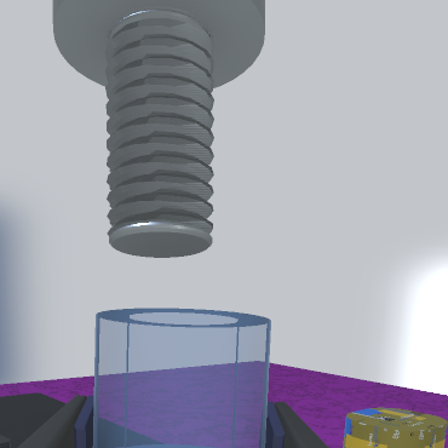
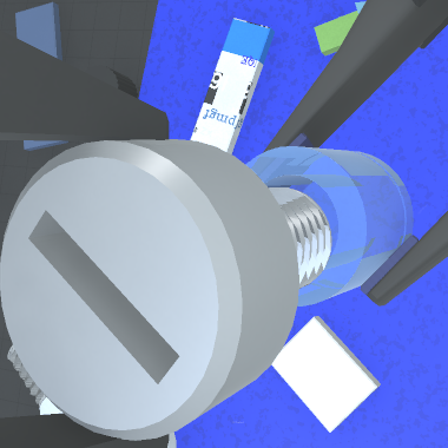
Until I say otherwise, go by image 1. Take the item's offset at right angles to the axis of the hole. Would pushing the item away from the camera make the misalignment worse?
No
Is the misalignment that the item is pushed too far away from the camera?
No
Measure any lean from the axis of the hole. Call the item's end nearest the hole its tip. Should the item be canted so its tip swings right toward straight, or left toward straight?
Left
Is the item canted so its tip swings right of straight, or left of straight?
Right
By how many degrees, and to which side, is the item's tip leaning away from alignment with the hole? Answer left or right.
2 degrees, right
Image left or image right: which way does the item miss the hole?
Image left
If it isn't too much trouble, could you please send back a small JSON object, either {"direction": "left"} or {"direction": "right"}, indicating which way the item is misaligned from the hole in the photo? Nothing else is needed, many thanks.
{"direction": "left"}
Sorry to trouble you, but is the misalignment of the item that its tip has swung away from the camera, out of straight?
No
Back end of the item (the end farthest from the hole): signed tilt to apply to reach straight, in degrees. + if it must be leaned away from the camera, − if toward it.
-2°
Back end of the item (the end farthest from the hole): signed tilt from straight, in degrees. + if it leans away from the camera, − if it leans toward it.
2°
